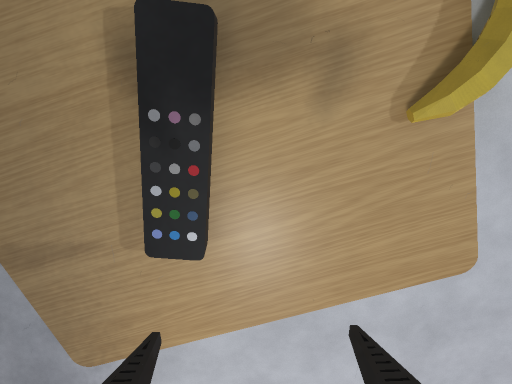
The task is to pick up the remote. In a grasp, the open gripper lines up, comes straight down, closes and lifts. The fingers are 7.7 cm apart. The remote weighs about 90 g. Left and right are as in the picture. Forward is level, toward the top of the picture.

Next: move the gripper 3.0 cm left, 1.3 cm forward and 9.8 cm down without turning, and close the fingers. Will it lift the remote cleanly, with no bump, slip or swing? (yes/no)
no

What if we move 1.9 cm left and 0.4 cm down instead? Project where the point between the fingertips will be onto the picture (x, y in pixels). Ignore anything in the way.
(210, 327)

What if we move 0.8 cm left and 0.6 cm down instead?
(237, 322)

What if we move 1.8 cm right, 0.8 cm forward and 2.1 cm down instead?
(293, 282)

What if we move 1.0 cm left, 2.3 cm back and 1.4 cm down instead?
(233, 346)
